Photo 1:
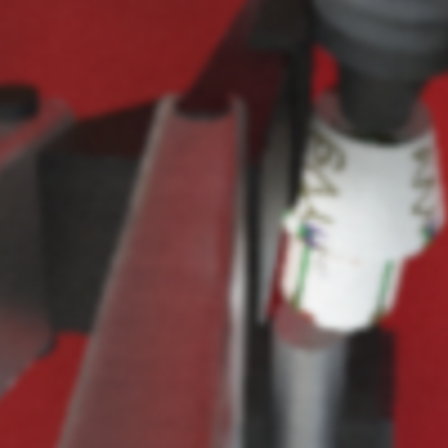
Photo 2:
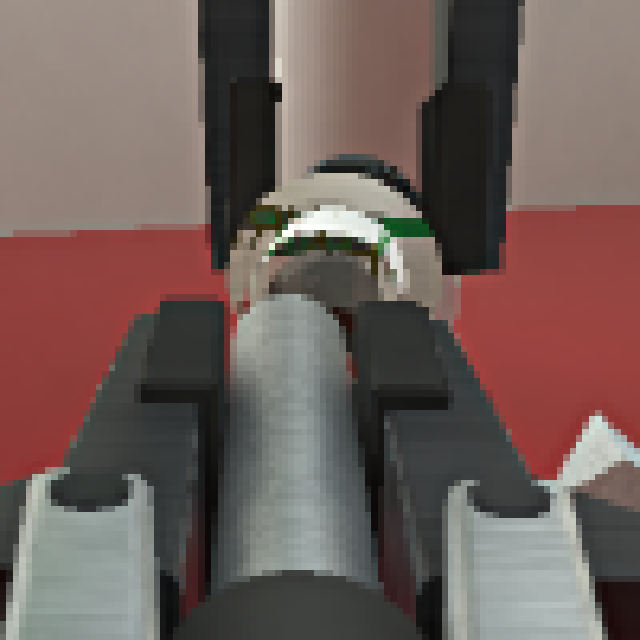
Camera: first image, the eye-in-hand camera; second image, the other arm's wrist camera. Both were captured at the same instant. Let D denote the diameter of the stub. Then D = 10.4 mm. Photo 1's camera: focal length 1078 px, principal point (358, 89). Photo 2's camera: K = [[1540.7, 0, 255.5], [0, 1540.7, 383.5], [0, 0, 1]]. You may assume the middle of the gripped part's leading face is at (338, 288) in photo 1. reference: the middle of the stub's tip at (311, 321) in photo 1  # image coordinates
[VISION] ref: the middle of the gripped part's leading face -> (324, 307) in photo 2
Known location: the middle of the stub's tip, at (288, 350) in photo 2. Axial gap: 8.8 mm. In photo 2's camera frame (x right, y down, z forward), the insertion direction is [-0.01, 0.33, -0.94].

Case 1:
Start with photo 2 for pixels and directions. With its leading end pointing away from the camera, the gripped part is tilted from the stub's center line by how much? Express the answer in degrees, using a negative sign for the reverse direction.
-6
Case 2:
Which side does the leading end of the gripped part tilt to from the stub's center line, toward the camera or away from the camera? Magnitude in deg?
6° toward
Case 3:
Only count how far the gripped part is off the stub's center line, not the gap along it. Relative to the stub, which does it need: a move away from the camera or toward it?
away
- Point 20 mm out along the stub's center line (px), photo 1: (315, 219)
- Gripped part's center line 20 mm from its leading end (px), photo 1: (361, 171)
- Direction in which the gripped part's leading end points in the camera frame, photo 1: [-0.16, 0.83, 0.54]
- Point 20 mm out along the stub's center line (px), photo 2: (286, 289)
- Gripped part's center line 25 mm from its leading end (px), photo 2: (339, 264)
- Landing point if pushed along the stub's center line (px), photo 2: (326, 335)
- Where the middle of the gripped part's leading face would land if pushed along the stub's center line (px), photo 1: (335, 331)
